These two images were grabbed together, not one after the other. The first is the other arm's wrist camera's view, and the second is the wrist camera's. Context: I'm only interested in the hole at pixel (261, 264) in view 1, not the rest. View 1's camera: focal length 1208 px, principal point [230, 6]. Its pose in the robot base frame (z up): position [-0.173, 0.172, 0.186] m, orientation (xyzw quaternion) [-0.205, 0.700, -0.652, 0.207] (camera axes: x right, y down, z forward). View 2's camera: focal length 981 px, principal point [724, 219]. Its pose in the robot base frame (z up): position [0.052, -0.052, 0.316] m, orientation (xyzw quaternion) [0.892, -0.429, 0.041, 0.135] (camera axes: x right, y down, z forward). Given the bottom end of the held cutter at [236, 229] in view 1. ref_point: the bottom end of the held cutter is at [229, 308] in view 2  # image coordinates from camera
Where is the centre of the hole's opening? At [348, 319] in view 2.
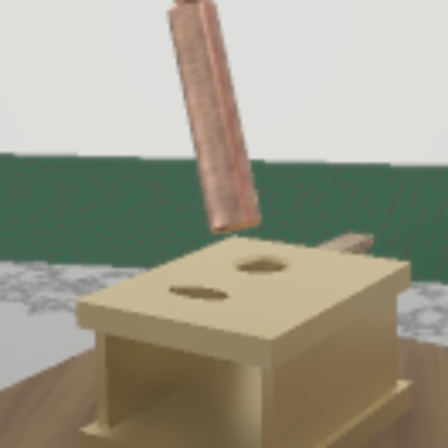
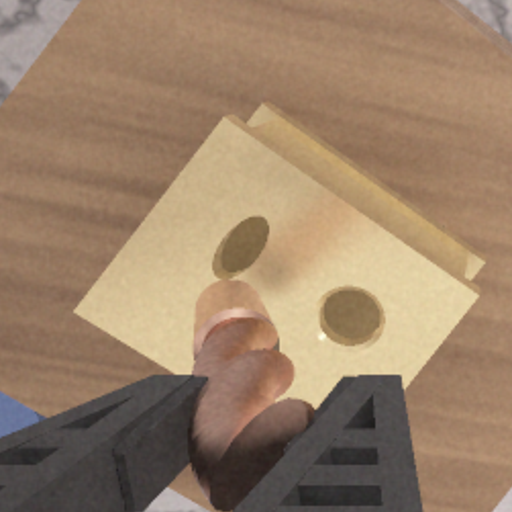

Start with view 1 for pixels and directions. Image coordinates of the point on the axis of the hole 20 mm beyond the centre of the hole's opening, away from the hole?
[259, 179]
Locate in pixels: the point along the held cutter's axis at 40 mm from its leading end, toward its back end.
[200, 52]
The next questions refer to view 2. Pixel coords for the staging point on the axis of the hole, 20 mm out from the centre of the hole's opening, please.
[330, 351]
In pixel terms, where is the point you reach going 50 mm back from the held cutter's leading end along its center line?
[237, 347]
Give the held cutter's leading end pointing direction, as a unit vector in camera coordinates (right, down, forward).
[-0.47, -0.03, 0.88]
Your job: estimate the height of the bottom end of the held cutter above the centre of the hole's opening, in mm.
13.3 mm
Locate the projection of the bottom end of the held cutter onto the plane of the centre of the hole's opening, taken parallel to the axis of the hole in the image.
[248, 289]
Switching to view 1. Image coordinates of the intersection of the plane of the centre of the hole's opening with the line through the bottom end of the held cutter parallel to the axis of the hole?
[238, 289]
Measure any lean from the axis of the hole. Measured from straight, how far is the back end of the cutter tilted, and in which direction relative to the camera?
16°, away from the camera
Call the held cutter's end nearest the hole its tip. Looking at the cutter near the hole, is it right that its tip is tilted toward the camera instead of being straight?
Yes
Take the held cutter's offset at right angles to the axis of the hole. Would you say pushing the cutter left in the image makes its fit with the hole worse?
Yes
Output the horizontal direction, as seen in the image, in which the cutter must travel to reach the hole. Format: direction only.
right
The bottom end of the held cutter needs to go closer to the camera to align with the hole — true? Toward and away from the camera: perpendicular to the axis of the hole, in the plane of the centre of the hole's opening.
No
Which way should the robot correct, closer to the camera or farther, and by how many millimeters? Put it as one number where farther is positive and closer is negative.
+19.7 mm
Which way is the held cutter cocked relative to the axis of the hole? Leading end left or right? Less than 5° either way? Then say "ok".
Right
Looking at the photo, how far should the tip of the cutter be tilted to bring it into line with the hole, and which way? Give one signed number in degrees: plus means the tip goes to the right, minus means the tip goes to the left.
-11°
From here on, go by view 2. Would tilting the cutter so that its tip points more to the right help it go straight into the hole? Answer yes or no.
yes
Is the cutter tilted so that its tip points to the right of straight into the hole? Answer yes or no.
no
